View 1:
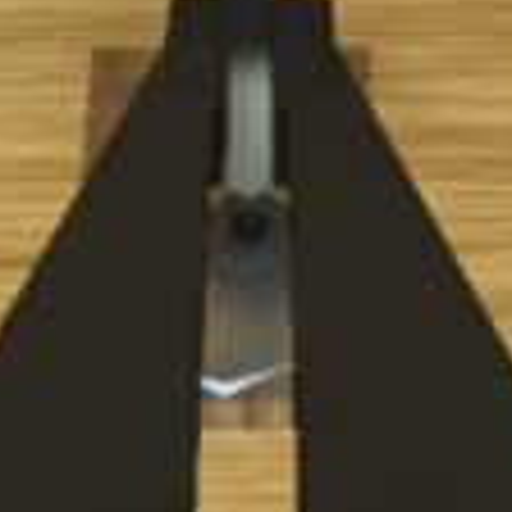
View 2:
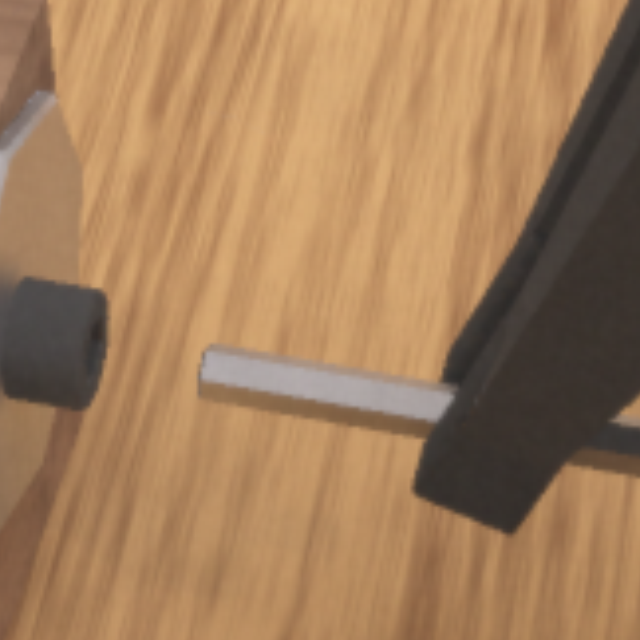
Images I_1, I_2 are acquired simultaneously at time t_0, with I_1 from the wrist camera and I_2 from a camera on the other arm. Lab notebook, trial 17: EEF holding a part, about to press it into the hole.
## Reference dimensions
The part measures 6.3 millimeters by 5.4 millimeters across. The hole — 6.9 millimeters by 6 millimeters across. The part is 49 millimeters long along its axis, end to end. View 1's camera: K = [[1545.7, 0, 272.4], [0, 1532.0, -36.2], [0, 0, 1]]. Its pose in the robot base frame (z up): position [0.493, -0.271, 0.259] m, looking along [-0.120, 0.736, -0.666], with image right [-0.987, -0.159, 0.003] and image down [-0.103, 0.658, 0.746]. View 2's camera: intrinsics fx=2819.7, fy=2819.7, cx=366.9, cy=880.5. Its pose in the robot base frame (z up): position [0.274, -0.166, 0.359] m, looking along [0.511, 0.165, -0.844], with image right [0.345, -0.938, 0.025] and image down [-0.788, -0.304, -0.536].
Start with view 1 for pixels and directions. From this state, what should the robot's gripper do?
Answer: It's lined up and straight, so push it straight in.
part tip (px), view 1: (249, 180)
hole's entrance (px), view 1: (249, 224)
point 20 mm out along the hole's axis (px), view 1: (249, 149)
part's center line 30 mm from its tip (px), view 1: (250, 53)
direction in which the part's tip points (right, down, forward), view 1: [-0.02, 0.67, 0.75]
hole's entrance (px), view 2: (94, 351)
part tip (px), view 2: (203, 370)
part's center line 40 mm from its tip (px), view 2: (569, 435)
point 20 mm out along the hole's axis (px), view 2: (275, 383)
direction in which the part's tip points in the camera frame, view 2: [-0.98, -0.19, 0.09]
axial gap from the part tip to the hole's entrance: 12.0 mm
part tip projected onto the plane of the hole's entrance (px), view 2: (94, 351)
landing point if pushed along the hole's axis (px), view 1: (249, 224)
